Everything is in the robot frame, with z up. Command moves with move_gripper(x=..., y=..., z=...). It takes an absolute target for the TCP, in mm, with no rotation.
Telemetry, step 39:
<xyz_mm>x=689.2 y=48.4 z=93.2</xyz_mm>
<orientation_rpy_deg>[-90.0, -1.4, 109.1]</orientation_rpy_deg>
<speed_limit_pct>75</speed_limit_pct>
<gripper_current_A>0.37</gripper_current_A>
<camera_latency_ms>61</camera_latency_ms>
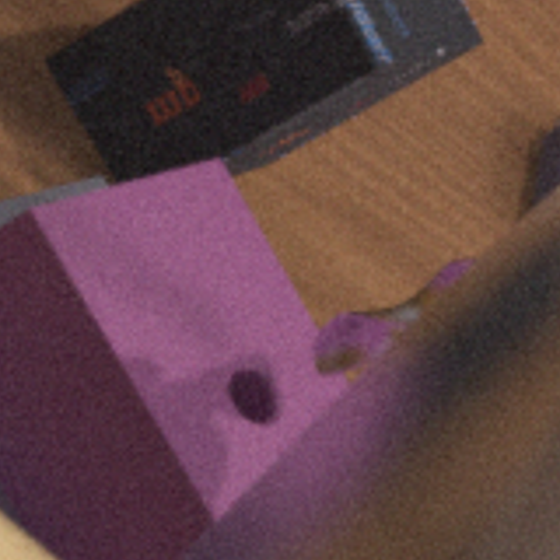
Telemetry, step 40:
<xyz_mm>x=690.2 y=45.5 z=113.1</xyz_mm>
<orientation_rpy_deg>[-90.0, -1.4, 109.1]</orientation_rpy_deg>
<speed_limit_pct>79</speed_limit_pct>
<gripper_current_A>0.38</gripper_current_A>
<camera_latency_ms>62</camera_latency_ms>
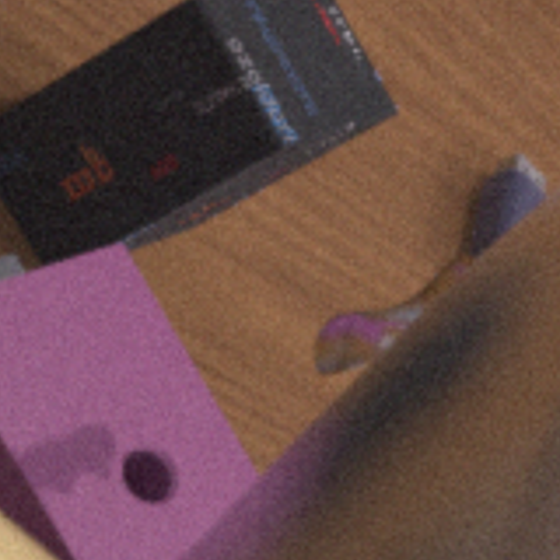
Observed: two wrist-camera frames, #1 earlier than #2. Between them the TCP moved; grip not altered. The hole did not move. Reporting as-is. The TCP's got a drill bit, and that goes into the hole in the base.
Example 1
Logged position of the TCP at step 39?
x=689.2 y=48.4 z=93.2

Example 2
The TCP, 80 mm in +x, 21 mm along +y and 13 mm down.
move_gripper(x=770.2, y=66.5, z=100.1)
